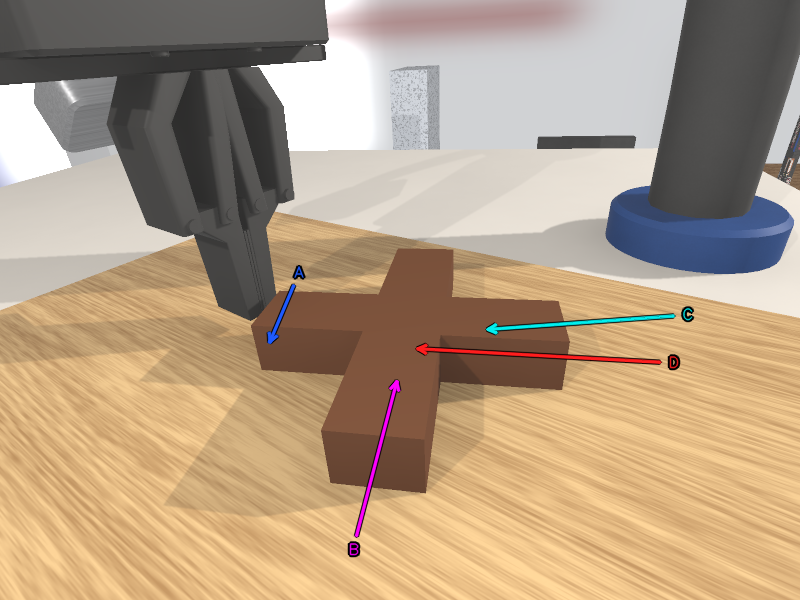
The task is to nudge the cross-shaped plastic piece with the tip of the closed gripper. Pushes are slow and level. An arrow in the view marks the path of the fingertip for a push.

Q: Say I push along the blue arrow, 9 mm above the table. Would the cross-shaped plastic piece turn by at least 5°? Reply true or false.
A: true

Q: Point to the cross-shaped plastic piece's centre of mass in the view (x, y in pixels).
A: [407, 335]
